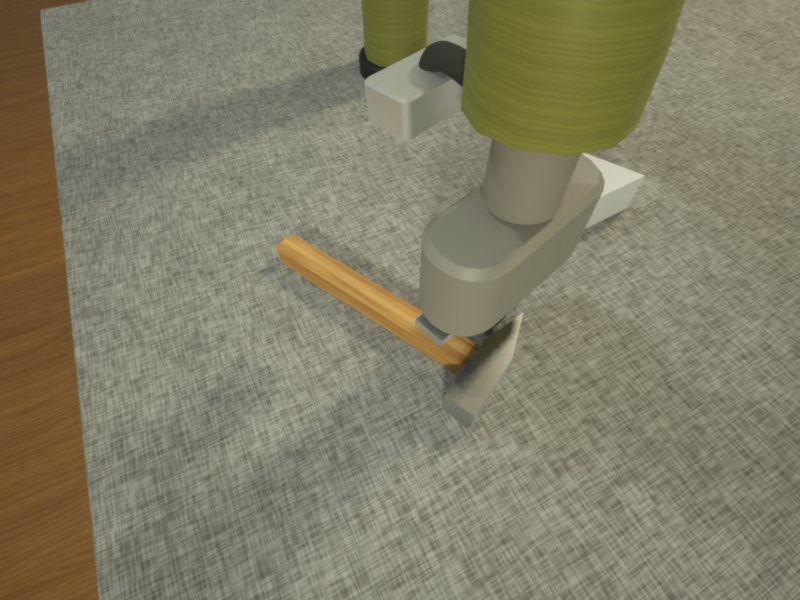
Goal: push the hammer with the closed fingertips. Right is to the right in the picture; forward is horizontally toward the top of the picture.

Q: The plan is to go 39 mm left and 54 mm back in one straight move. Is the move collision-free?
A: No.
